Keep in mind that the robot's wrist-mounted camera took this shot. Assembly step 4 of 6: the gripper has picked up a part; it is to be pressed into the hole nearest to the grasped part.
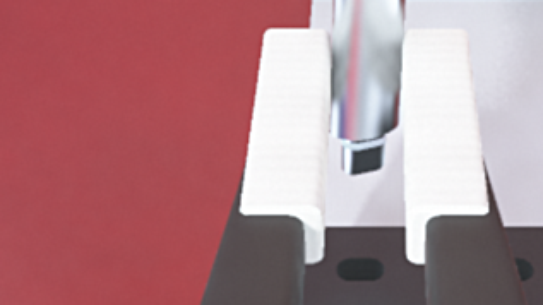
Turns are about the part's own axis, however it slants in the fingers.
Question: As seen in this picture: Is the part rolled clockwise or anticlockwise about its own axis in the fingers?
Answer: Anticlockwise

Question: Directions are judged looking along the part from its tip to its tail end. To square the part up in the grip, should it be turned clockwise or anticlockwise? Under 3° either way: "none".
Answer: Anticlockwise

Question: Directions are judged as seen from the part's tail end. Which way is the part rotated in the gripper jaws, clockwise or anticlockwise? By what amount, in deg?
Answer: Anticlockwise, 21°

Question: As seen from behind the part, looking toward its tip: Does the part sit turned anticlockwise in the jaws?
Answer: Yes
